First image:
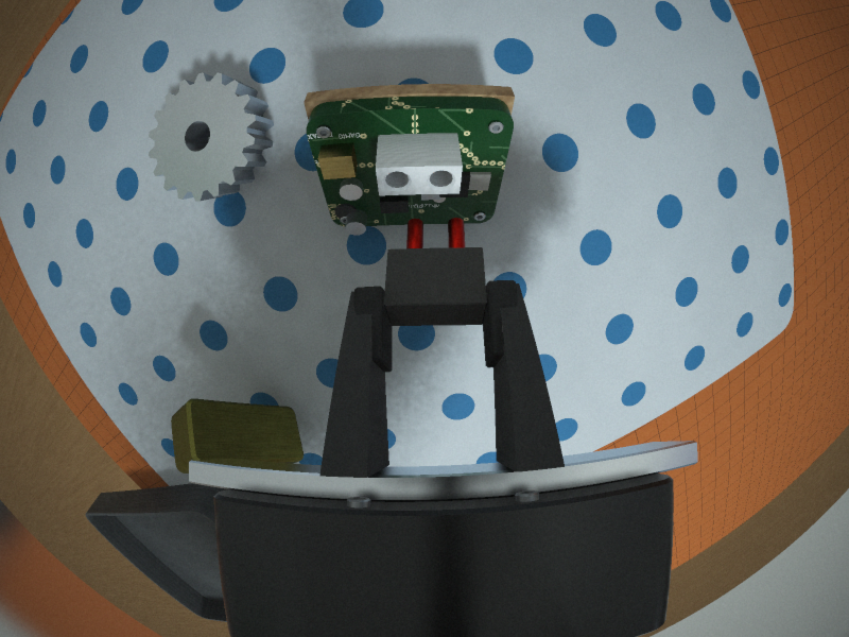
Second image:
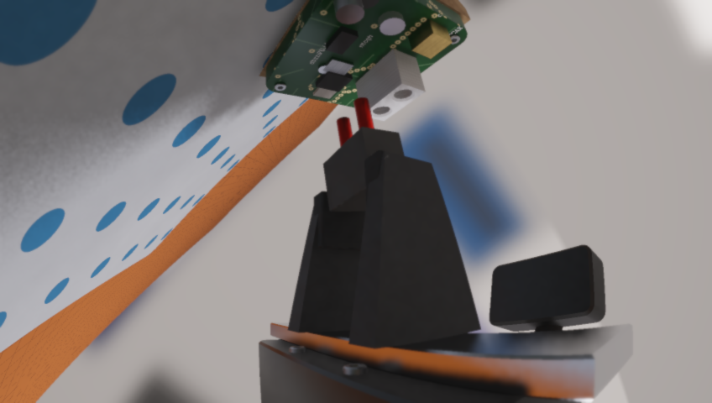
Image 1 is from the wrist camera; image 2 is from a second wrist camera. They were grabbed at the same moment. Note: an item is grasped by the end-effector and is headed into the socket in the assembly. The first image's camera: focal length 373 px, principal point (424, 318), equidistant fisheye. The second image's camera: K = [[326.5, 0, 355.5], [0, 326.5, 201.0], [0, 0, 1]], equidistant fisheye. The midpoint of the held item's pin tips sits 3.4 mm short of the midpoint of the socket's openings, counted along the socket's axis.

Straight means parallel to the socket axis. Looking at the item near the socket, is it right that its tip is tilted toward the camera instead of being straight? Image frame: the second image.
No
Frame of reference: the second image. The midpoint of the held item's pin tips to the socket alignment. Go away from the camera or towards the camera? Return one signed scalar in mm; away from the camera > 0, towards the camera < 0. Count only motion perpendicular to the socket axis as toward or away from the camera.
6.0
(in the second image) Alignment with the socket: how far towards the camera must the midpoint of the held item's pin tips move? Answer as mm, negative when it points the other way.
-6.0
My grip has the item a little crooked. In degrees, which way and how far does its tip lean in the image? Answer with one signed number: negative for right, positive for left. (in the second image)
2°
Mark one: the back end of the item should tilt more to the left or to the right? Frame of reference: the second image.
left
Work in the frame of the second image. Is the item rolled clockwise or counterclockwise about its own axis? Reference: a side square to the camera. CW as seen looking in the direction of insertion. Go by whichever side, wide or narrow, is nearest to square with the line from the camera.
Clockwise
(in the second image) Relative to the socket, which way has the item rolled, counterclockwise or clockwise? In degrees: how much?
Counterclockwise, 3 deg
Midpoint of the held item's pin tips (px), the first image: (435, 222)
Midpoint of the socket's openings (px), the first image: (419, 180)
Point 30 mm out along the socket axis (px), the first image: (422, 273)
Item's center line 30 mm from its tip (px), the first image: (436, 314)
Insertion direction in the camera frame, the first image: [-0.03, -0.91, 0.42]
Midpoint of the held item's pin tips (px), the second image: (351, 111)
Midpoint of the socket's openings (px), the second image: (392, 104)
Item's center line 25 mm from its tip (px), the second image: (364, 182)
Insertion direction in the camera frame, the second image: [-0.14, -0.96, 0.23]
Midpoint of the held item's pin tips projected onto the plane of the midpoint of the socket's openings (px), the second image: (350, 102)
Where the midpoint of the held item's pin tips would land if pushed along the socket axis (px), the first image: (435, 214)
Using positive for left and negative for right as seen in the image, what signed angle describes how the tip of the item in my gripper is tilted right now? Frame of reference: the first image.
-3°
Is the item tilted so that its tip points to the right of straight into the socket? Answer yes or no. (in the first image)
yes
